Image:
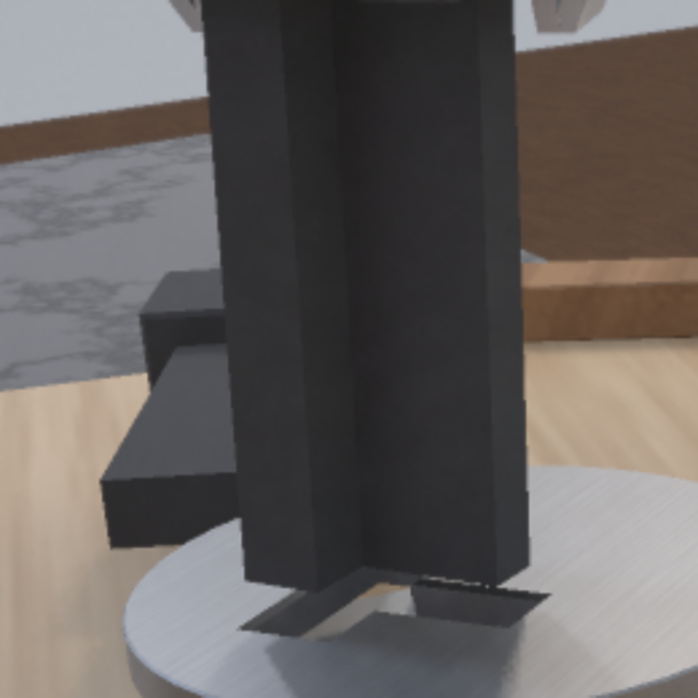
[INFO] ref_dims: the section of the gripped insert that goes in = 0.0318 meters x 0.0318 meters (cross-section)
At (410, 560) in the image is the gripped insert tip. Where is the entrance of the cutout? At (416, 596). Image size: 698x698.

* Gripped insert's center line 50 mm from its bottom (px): (391, 187)
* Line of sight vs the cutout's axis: 69°
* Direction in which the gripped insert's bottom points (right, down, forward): [0.02, 0.93, 0.37]
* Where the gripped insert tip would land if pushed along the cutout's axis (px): (413, 595)
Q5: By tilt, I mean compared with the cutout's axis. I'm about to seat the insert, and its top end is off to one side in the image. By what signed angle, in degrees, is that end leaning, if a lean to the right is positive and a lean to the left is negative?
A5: 3°
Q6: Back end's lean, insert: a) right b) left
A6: a
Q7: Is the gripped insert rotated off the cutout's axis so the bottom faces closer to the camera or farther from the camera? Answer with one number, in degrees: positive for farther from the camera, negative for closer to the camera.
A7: -1
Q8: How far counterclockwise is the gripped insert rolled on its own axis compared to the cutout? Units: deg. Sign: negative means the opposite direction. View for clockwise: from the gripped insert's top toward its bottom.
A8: 0
